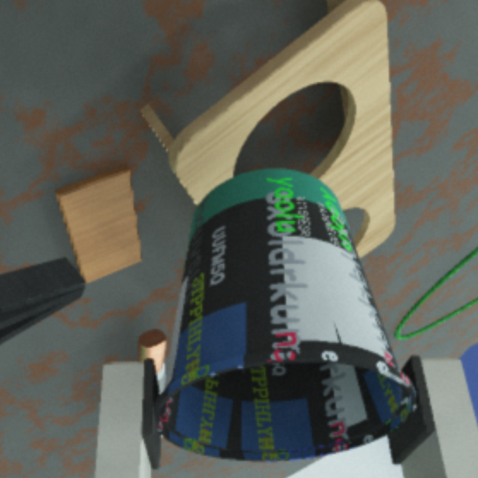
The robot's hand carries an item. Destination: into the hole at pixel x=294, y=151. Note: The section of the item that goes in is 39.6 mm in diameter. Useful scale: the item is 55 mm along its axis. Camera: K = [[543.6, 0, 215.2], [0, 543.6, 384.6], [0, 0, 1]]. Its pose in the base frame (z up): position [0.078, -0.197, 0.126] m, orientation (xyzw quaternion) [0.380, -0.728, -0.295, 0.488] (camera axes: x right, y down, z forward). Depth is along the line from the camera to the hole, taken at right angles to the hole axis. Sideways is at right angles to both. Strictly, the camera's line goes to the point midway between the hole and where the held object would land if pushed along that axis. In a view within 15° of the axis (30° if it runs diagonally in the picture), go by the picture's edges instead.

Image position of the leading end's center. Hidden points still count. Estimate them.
(266, 228)
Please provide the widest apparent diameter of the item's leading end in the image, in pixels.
151 px
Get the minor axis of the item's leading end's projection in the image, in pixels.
104 px
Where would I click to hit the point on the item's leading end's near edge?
(232, 177)
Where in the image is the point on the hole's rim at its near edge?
(268, 110)
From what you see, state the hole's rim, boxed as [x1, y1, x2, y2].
[232, 81, 356, 207]
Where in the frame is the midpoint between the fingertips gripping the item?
(276, 379)
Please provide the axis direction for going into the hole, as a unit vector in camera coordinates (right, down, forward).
[-0.49, -0.80, 0.35]
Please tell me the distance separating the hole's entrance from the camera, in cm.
18.3 cm
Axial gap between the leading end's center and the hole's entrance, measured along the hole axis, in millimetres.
26.7 mm
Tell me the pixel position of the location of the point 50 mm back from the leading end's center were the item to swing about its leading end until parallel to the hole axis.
(377, 378)
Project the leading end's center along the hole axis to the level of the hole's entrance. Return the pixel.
(216, 161)
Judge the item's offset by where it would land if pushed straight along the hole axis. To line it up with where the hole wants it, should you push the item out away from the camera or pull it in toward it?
Push out
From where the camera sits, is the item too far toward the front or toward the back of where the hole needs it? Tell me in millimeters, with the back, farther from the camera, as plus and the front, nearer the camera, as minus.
-21.5 mm
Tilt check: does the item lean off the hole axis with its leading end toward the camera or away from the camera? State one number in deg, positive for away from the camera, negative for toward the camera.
17
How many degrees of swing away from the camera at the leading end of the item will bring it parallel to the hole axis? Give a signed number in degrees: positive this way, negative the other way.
-17
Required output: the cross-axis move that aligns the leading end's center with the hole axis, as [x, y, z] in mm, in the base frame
[-15.6, -24.1, 0.0]
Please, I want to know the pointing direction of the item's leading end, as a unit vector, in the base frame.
[-0.17, -0.44, -0.88]
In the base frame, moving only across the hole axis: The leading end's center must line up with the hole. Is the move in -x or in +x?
-x
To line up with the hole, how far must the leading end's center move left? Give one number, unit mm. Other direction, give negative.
-19.0
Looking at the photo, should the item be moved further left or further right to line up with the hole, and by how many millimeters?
Further right, 19.0 mm
